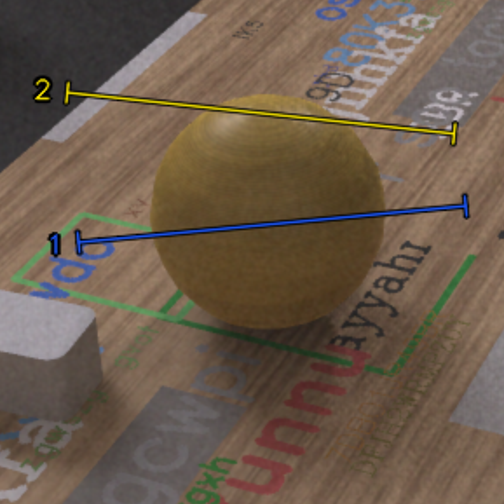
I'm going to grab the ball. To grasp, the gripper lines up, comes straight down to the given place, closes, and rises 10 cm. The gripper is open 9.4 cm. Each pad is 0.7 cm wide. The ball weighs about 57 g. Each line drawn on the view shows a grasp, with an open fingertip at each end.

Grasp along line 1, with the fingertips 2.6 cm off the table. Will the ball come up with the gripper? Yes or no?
Yes
